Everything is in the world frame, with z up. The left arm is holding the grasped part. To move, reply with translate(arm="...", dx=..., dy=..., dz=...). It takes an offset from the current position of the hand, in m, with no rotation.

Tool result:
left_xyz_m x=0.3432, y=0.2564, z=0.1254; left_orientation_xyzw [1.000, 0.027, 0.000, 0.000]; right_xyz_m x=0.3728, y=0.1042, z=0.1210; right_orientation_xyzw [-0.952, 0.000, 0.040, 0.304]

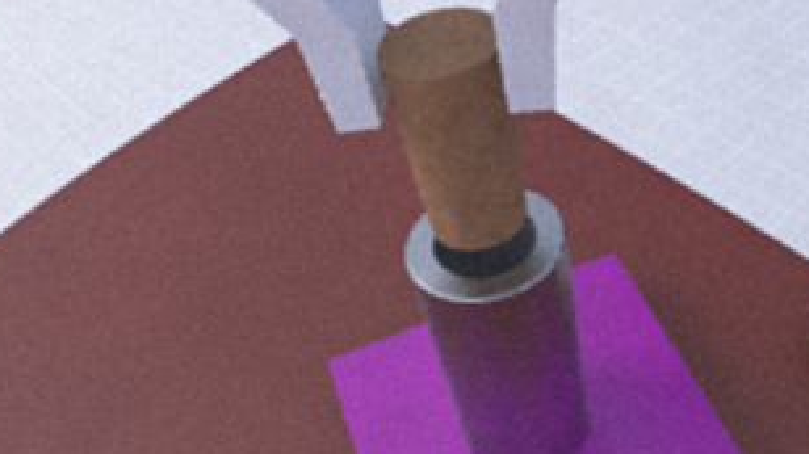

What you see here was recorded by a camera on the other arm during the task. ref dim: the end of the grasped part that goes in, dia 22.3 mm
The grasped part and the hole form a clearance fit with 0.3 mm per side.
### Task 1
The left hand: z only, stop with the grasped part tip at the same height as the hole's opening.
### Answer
translate(arm="left", dx=0.0000, dy=0.0000, dz=-0.0072)
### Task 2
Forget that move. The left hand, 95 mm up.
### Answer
translate(arm="left", dx=0.0000, dy=0.0000, dz=0.0950)
